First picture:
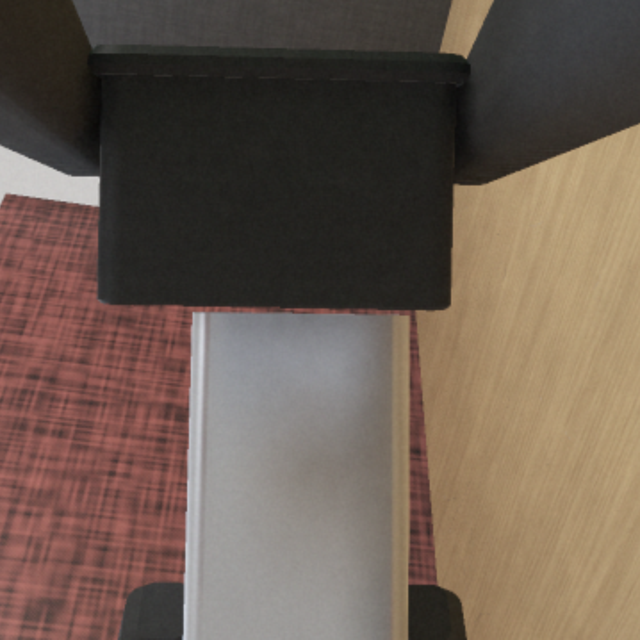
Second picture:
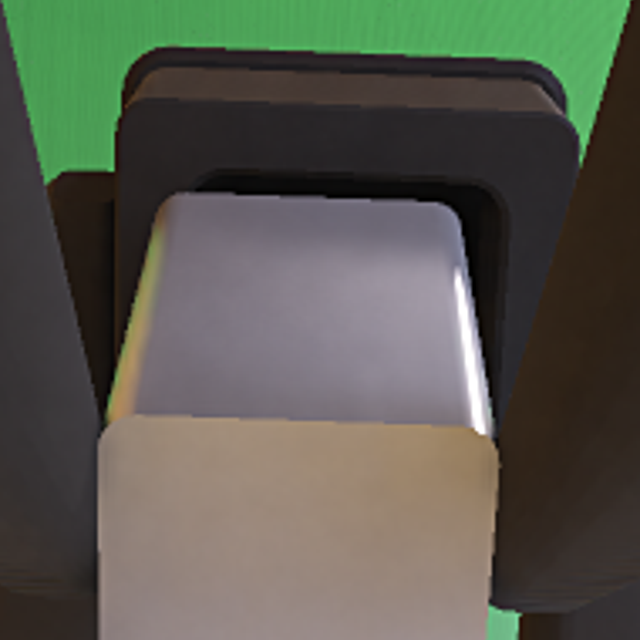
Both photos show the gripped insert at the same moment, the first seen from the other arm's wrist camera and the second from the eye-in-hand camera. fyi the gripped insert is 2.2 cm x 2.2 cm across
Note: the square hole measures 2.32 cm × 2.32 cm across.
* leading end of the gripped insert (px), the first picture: (299,313)
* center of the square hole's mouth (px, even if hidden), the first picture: (275,288)
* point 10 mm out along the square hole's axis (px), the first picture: (273,380)
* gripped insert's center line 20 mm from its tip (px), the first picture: (296,502)
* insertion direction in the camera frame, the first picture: [0.02, -1.00, 0.00]
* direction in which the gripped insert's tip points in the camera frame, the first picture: [0.01, -0.99, 0.13]
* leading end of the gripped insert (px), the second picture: (304,342)
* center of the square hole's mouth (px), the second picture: (341,335)
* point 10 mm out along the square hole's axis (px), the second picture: (342,367)
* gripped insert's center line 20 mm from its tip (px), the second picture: (300,449)
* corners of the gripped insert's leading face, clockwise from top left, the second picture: (155,191), (462,202), (444,482), (155,472)
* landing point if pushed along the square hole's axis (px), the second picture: (304,333)
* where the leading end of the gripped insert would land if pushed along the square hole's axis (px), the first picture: (300,288)

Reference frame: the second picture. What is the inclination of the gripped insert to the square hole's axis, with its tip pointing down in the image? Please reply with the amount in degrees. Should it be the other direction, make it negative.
-7.4

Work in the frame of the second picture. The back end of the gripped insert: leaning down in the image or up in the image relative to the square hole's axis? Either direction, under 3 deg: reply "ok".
down

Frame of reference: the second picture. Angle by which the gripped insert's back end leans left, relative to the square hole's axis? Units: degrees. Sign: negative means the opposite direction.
0.5

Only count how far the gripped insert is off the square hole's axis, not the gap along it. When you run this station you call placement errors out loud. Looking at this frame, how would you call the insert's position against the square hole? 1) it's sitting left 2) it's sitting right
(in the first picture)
2

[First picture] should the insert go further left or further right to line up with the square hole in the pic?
further left
